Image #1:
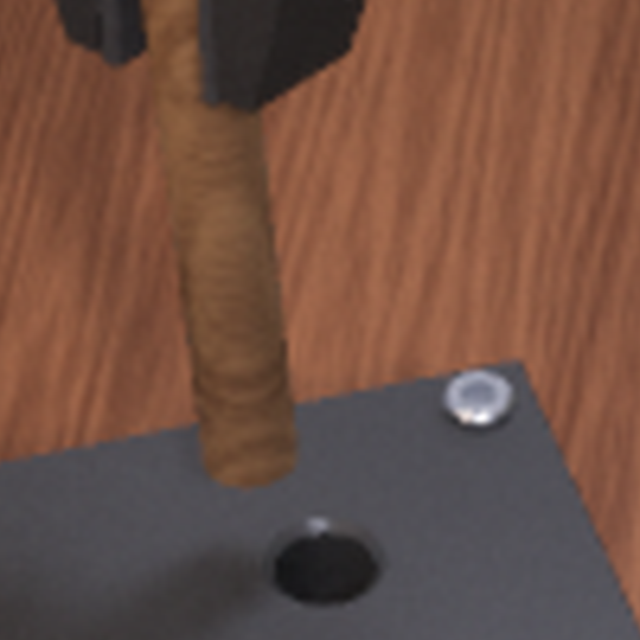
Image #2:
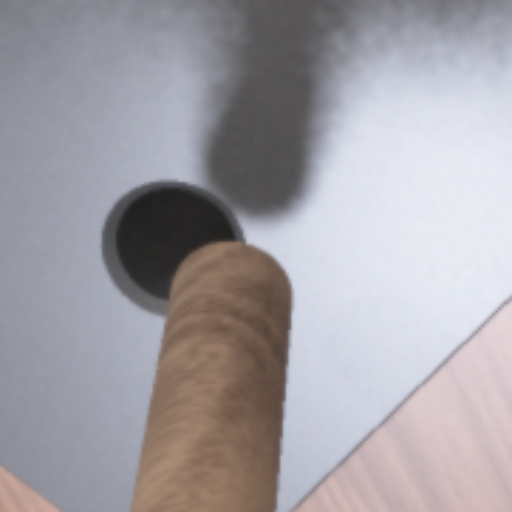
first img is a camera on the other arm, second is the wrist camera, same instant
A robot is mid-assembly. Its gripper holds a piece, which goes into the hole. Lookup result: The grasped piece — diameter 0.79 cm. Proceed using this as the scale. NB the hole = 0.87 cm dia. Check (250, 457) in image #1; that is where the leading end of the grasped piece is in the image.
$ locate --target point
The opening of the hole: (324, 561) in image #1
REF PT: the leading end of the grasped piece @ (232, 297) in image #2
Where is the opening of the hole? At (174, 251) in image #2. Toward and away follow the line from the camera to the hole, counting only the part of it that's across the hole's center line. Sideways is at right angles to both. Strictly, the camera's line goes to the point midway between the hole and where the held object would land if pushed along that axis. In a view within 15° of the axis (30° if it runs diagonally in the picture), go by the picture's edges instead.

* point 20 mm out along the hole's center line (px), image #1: (318, 387)
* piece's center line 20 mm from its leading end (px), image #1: (227, 261)
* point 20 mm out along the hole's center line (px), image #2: (118, 387)
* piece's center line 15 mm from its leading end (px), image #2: (216, 417)
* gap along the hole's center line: 10.7 mm
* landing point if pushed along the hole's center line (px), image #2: (255, 229)
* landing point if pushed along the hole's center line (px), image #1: (256, 548)
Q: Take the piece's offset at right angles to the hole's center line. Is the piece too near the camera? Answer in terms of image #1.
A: No
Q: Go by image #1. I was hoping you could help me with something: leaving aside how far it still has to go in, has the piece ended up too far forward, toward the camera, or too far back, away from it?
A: back
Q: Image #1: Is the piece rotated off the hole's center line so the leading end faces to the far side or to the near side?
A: near side
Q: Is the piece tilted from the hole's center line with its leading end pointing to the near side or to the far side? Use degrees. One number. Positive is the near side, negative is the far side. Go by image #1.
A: 4
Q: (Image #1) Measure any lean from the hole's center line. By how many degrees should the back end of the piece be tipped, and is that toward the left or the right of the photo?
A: 3°, toward the right.
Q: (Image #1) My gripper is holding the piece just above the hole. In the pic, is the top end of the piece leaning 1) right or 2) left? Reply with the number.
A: 2
